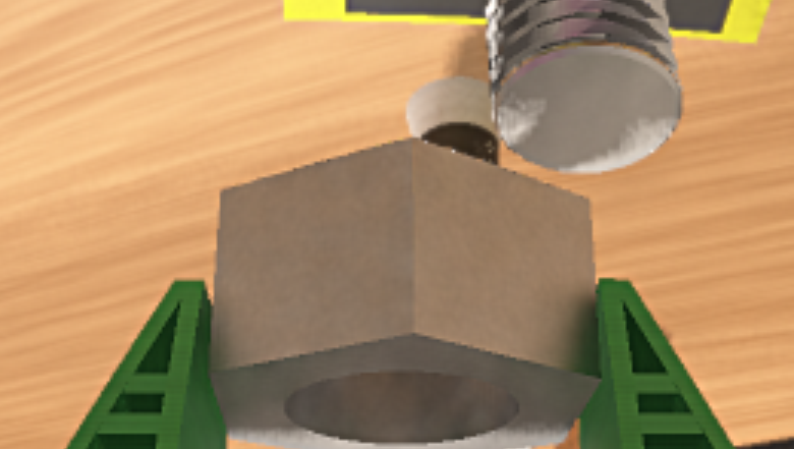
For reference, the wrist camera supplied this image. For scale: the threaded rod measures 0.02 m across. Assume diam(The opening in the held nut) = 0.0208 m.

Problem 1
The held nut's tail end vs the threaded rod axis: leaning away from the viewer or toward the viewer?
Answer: away

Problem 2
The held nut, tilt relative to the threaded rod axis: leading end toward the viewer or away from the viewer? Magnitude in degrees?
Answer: toward, 9°

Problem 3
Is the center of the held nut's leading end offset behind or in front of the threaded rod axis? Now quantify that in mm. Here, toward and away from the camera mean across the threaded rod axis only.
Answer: behind, 0.2 mm
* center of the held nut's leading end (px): (401, 238)
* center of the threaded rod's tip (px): (588, 116)
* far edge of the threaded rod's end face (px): (586, 173)
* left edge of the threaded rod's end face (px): (498, 120)
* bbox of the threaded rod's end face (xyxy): [498, 53, 678, 173]
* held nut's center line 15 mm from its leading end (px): (401, 389)
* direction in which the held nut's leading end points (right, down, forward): [-0.01, -0.95, 0.31]
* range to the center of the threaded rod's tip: 11.6 cm
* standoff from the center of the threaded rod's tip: 13.9 mm
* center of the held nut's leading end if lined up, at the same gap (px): (601, 228)
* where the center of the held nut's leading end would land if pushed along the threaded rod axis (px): (402, 126)
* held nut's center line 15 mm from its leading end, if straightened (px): (400, 378)
